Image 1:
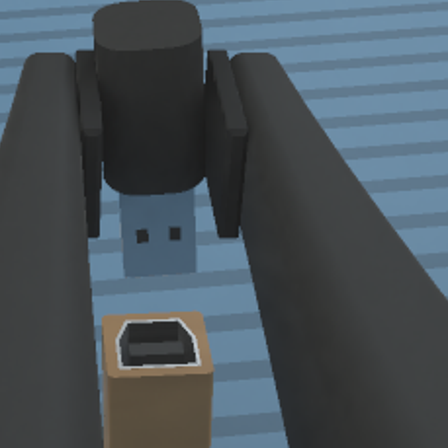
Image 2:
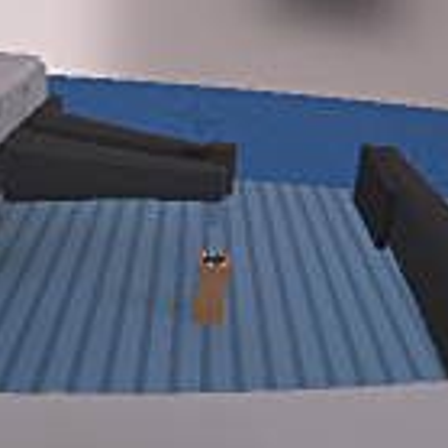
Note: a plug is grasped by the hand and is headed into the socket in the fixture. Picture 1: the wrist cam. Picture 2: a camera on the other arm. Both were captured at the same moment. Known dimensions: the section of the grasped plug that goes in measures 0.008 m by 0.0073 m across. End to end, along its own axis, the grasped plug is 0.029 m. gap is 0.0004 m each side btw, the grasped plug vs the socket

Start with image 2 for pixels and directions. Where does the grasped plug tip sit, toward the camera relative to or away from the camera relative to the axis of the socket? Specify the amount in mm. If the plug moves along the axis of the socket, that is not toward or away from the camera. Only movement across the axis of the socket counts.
0 mm
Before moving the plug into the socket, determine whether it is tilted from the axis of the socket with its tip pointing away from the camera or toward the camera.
toward
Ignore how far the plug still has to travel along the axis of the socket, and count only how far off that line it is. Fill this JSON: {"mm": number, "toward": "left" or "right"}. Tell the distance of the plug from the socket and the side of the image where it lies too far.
{"mm": 2, "toward": "left"}
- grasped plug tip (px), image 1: (157, 257)
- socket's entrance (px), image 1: (156, 343)
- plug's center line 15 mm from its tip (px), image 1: (152, 144)
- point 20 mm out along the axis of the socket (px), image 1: (157, 203)
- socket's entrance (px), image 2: (214, 259)
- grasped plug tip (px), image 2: (213, 224)
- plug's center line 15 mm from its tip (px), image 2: (217, 184)
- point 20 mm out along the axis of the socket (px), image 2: (219, 208)
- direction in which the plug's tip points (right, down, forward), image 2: [-0.06, 0.96, 0.29]
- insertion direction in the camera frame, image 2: [-0.05, 0.94, 0.33]
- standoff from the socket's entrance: 14 mm
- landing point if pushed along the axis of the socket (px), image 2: (209, 258)
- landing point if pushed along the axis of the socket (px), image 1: (156, 352)
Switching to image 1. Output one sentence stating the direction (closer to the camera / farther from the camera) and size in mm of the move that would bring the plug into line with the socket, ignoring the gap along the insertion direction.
Move it 2 mm farther from the camera.
